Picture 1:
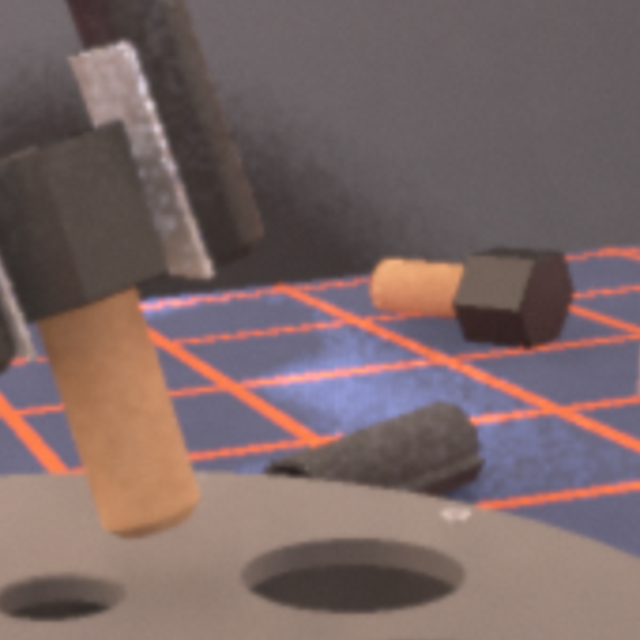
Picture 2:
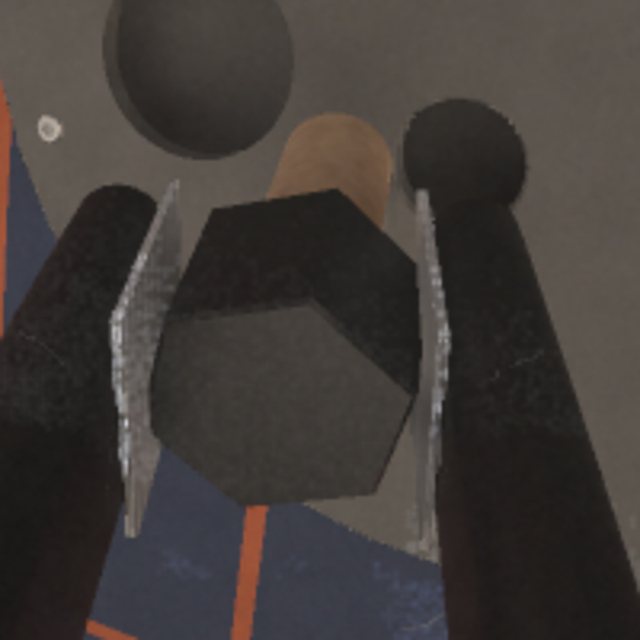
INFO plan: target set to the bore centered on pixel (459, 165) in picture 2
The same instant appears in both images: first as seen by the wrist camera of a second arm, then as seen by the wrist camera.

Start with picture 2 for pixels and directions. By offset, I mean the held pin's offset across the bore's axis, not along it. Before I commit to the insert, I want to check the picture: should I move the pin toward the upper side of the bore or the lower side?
Move it toward the lower side in the picture.
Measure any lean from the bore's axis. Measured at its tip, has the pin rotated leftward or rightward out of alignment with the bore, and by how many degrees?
Leftward, 11°
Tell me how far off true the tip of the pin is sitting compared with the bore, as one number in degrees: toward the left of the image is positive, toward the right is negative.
11°
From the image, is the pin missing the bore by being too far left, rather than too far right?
Yes
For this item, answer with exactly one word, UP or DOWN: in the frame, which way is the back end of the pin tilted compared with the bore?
DOWN
